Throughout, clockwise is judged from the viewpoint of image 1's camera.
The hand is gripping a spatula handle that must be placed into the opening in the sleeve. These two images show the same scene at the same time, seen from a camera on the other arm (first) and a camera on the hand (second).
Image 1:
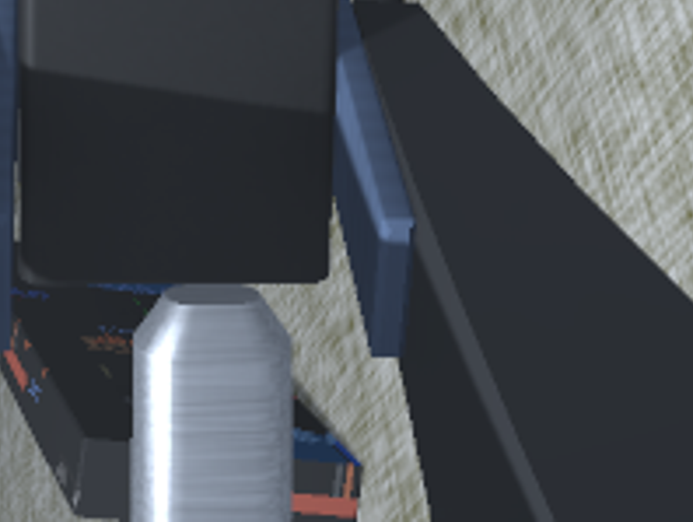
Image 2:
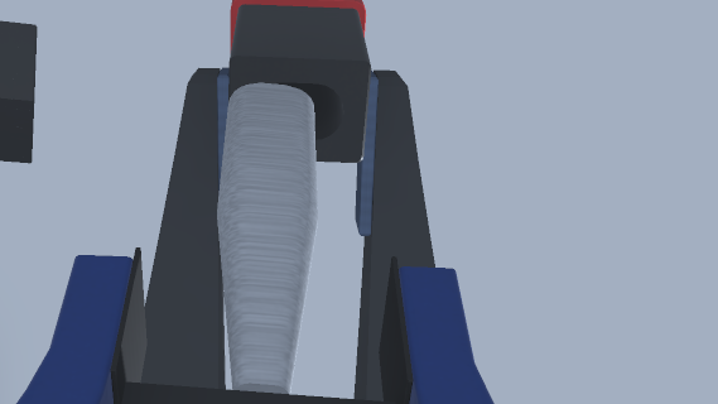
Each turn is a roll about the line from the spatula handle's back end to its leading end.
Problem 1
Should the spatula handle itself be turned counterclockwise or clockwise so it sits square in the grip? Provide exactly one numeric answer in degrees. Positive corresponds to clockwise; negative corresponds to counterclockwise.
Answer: 3.3

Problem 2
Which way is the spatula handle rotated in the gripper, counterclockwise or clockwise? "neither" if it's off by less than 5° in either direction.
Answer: neither
